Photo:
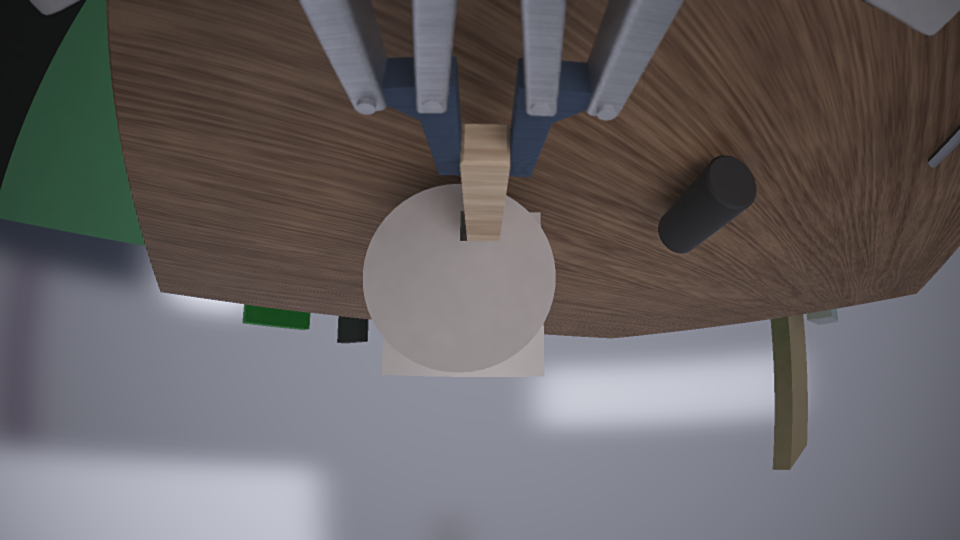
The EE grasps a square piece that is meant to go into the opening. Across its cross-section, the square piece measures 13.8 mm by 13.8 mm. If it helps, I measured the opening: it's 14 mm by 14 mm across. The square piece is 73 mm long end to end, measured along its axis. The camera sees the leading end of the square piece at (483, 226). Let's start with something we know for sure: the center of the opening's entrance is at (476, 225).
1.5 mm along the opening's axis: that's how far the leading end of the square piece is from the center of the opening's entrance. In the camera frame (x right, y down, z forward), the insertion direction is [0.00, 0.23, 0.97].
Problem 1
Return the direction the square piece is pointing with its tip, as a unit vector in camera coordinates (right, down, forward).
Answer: [0.00, 0.23, 0.97]

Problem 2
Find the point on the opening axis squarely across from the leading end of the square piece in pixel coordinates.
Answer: (476, 224)

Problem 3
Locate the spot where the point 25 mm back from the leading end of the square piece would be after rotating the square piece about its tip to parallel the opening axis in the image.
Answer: (484, 205)

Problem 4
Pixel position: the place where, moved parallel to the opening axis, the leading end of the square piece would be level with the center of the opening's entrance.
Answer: (483, 227)

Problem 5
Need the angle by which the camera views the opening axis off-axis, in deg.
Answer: 19.4

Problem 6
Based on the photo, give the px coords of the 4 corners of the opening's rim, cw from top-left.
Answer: (460, 210), (491, 211), (492, 240), (460, 240)

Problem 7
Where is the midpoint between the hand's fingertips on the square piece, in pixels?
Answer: (485, 162)

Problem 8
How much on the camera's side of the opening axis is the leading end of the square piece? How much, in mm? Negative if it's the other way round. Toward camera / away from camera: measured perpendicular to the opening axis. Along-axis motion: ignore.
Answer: 1.1

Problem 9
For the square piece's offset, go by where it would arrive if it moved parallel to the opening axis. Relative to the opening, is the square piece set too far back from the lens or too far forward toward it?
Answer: Too far forward toward the lens, 1.1 mm.

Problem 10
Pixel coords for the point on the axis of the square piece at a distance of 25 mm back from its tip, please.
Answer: (484, 205)
